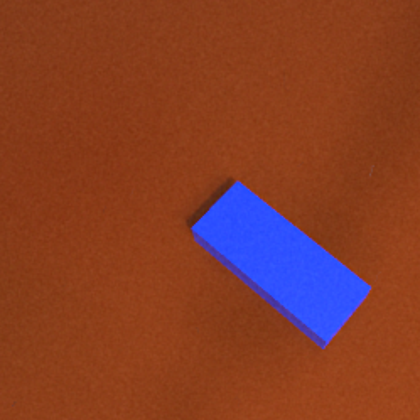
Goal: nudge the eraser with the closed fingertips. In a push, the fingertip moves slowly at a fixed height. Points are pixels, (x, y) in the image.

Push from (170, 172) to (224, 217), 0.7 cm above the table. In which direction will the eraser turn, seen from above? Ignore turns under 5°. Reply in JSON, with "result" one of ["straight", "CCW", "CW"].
{"result": "straight"}
